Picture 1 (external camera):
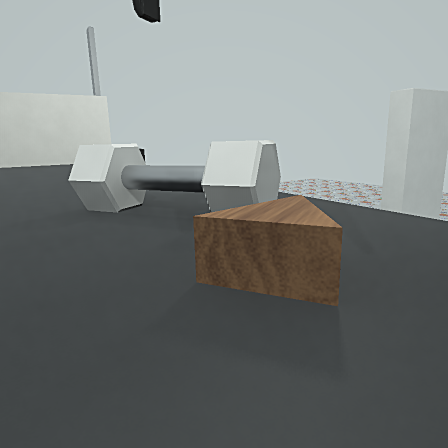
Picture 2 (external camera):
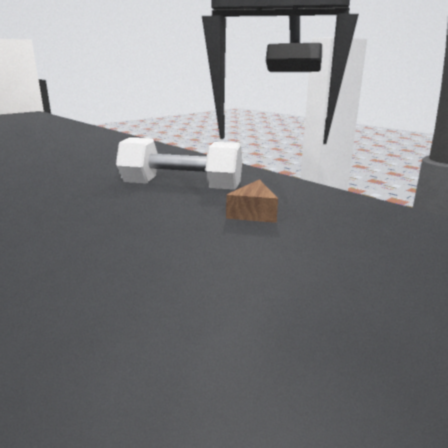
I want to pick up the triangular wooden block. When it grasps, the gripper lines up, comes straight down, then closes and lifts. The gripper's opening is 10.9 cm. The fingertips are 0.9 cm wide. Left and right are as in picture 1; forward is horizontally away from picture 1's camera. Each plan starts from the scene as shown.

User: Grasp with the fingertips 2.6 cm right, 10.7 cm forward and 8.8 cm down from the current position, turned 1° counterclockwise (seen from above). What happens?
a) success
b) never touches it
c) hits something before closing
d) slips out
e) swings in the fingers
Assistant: b

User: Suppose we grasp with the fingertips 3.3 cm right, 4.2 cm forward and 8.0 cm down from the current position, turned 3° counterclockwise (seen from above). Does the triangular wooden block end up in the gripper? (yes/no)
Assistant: no

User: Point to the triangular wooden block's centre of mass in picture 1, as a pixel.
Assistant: [277, 242]

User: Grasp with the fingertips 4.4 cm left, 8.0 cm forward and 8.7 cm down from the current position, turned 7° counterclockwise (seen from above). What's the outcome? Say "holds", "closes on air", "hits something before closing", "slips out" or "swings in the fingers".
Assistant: hits something before closing

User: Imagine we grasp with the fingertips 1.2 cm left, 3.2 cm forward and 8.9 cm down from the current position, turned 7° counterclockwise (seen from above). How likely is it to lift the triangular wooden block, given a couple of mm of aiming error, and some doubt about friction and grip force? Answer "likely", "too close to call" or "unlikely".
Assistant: too close to call

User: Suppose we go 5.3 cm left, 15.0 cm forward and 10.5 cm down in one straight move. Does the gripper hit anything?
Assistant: Yes
